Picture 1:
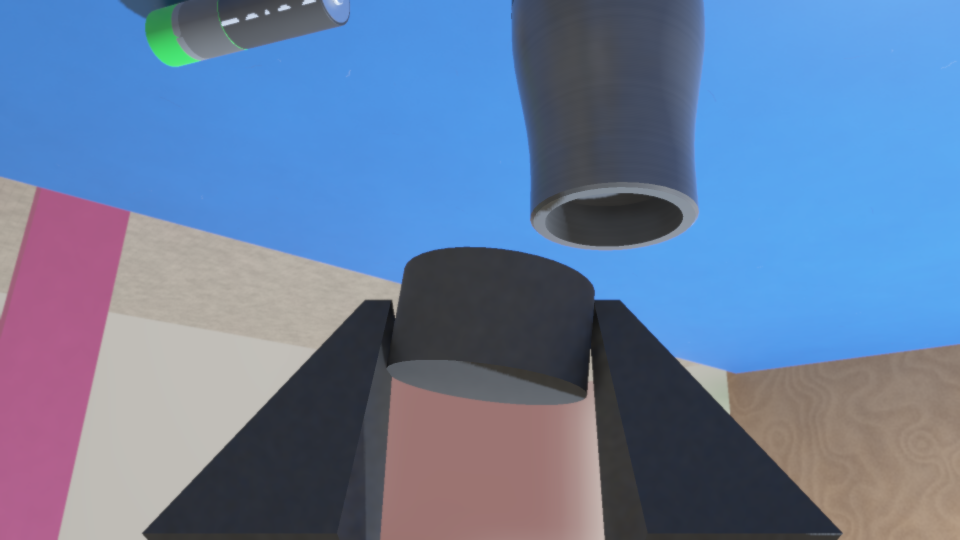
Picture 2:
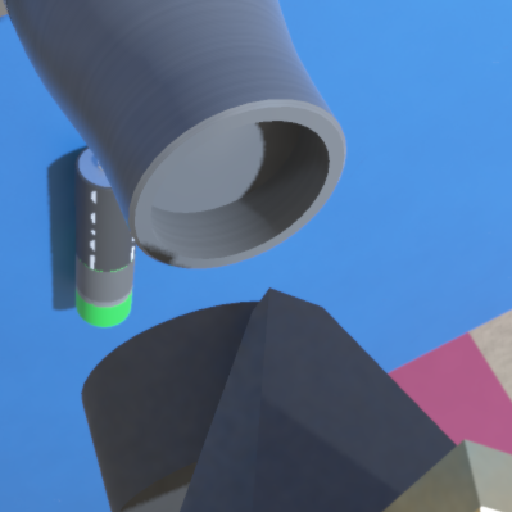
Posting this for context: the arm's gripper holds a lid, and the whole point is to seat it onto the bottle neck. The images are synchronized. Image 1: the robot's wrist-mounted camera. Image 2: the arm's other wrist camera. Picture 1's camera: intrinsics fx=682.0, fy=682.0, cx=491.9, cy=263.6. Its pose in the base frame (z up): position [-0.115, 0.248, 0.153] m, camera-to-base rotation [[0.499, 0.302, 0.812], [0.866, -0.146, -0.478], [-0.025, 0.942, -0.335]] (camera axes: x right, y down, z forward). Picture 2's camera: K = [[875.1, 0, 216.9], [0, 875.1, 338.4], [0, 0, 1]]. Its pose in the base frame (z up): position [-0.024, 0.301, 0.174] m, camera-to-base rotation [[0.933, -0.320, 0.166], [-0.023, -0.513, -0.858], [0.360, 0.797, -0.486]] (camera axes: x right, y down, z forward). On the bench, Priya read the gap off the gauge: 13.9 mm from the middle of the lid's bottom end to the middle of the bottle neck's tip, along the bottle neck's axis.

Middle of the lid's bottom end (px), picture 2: (200, 367)
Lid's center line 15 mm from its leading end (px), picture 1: (489, 359)
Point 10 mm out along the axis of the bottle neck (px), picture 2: (268, 247)
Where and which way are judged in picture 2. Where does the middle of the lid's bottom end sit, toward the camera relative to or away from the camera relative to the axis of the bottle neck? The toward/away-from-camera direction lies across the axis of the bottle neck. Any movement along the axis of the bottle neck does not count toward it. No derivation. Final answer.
Away
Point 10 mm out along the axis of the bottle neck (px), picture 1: (614, 269)
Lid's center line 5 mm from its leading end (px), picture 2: (210, 396)
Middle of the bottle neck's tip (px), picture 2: (241, 195)
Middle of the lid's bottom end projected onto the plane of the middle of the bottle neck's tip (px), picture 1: (500, 217)
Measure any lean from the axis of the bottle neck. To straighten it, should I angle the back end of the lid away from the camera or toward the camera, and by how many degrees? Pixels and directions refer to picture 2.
Toward the camera, 3 degrees
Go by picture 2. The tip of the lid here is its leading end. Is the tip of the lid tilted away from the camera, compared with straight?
No
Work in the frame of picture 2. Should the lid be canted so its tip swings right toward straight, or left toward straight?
Left
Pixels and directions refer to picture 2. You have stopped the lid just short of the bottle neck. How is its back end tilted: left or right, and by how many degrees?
Left, 5°
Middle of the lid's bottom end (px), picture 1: (499, 283)
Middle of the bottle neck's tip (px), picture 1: (612, 222)
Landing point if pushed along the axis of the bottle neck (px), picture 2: (169, 296)
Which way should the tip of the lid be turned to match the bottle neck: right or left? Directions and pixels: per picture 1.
Left
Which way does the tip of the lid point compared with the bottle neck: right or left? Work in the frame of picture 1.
Right
